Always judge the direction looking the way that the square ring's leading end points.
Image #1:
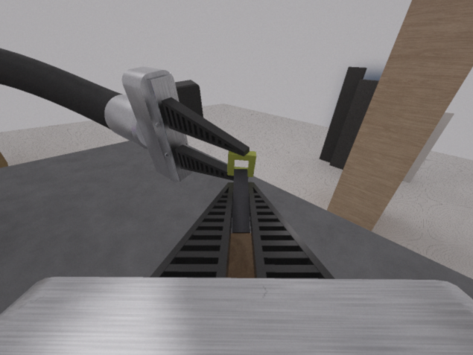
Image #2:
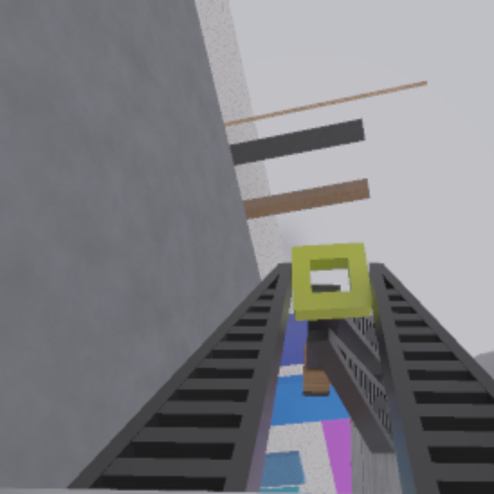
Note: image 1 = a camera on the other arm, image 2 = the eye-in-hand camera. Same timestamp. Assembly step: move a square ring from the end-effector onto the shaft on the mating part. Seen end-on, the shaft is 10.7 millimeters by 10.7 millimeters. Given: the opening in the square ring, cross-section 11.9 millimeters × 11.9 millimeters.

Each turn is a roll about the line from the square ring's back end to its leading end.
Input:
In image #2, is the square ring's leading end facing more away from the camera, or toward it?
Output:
away
